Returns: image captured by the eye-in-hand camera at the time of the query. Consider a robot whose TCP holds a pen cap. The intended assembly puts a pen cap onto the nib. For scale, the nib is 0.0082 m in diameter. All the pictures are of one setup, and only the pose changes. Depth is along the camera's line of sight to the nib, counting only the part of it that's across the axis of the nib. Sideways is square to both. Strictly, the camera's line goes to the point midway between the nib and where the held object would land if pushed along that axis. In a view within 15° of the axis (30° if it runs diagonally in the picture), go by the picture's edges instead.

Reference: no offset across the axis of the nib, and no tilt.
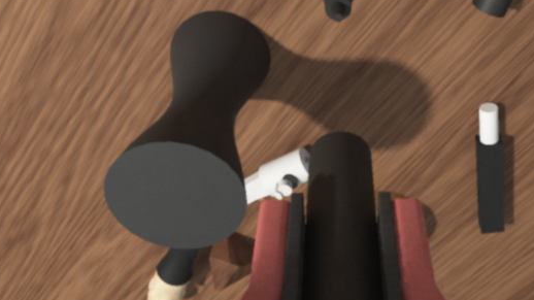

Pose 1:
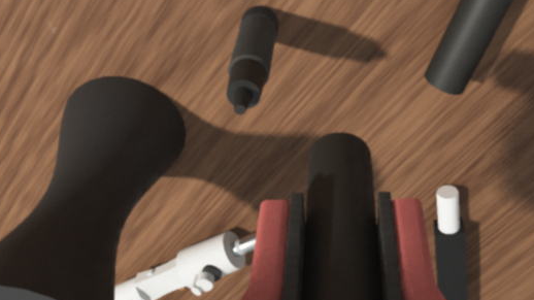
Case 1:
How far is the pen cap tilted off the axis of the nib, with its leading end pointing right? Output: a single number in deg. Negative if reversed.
0

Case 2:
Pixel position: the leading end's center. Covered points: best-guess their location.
[339, 156]

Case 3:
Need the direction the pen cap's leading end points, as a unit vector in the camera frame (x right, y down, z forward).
[0.00, -0.55, 0.84]

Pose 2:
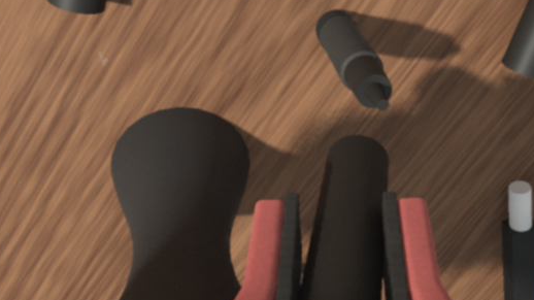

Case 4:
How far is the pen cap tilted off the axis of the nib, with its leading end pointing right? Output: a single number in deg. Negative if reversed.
+18

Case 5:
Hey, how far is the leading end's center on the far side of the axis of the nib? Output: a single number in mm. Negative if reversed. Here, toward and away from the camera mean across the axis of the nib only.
+5

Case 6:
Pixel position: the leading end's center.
[357, 160]

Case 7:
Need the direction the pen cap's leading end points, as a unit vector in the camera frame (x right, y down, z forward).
[0.11, -0.51, 0.85]

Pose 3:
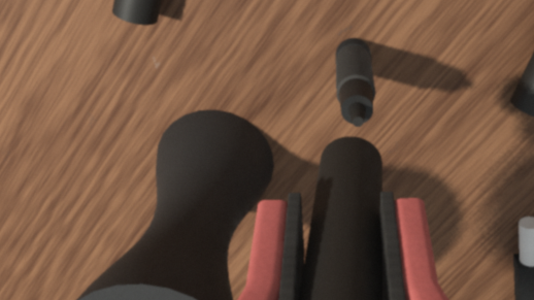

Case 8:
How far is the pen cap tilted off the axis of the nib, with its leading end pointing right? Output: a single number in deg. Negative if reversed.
+4

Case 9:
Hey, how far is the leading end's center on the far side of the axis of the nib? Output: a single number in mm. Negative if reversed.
-2

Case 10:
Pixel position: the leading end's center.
[351, 161]

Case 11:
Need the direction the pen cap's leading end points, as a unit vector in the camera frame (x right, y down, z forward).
[0.07, -0.49, 0.87]

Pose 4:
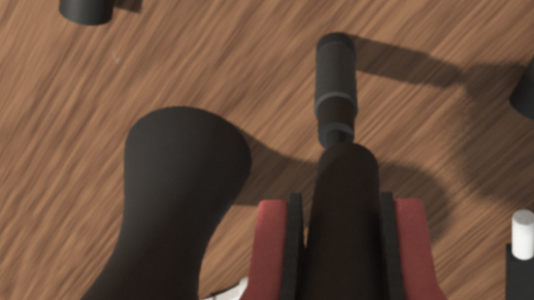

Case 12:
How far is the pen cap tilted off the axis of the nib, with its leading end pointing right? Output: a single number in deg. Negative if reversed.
+3

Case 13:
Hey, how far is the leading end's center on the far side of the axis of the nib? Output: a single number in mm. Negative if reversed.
0

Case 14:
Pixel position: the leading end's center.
[347, 168]

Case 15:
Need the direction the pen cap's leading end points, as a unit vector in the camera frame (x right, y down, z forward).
[0.05, -0.42, 0.91]

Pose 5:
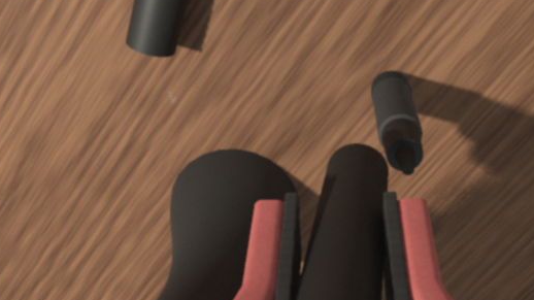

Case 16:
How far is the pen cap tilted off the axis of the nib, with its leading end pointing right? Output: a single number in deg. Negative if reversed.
+6

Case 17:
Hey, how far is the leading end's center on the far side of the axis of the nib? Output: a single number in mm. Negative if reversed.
-2

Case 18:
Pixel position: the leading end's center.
[357, 170]

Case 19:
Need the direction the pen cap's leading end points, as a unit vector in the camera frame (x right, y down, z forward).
[0.11, -0.40, 0.91]

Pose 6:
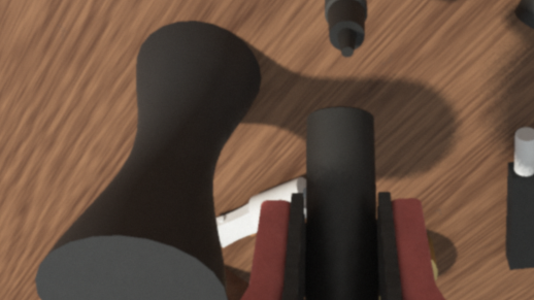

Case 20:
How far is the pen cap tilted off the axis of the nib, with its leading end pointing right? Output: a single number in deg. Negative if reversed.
+1

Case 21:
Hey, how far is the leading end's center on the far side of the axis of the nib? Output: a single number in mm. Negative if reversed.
0

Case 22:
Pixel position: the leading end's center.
[340, 117]

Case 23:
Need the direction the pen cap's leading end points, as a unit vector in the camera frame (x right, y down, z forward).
[0.00, -0.94, 0.34]
